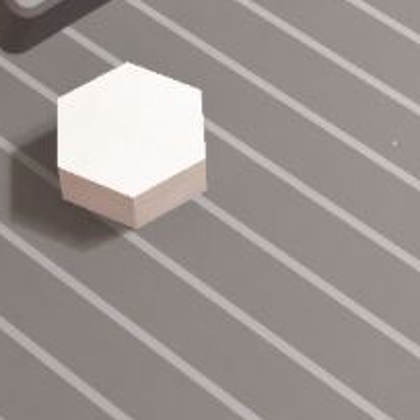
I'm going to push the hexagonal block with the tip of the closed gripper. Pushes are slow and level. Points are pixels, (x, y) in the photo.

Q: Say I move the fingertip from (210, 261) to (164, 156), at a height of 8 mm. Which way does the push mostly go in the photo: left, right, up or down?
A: up

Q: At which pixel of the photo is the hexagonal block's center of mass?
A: (131, 144)

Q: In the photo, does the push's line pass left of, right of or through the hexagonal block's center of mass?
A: Right of it

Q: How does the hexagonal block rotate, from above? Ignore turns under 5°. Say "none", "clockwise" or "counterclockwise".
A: counterclockwise
